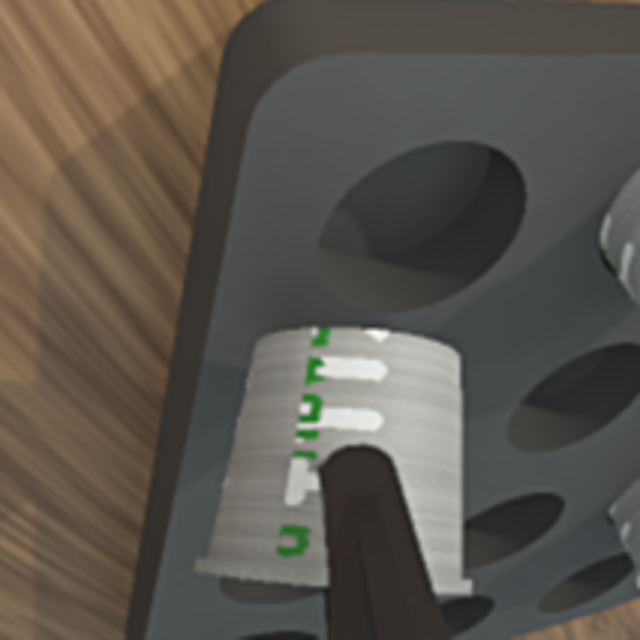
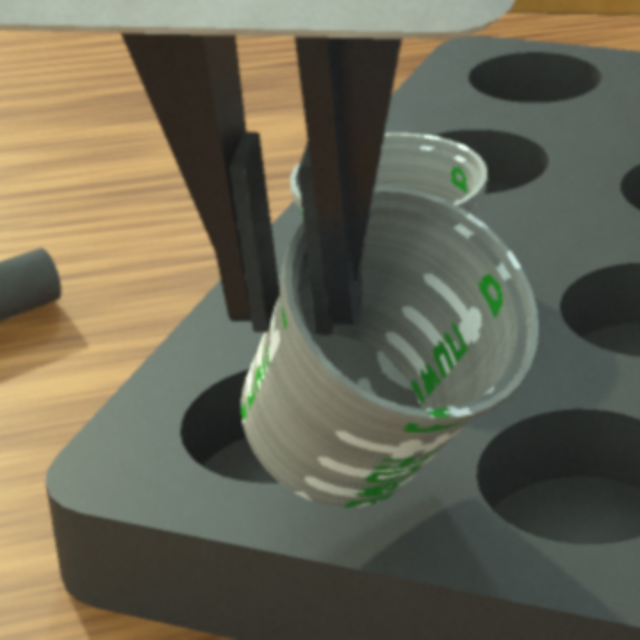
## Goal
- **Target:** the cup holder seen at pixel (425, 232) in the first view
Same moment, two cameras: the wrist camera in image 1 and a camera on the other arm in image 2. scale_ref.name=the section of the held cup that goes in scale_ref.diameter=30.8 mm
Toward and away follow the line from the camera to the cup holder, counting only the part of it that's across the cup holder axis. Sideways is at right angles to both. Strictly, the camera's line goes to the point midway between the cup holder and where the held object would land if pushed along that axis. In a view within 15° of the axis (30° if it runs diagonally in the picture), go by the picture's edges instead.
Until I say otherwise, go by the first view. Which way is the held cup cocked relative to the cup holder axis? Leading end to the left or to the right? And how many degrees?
28° right
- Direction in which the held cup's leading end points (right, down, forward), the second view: [-0.39, 0.61, 0.69]
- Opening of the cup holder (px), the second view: (284, 418)
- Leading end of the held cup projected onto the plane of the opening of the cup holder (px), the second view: (340, 474)
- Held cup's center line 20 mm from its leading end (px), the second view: (378, 352)
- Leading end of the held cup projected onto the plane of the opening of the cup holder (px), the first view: (336, 306)
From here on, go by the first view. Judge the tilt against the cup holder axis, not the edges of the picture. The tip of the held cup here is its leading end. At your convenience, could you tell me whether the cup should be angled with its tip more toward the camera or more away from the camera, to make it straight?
Away
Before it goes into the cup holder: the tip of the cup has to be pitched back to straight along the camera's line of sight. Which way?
Away from the lens
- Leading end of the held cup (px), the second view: (336, 416)
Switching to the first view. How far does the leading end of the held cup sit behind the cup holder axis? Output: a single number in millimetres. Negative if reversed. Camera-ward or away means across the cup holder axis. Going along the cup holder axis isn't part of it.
6.6
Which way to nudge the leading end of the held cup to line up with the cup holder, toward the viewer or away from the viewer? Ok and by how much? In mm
6.6 mm toward
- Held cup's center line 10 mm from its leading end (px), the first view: (351, 419)
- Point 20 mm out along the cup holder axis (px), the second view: (276, 317)
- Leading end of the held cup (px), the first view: (357, 357)
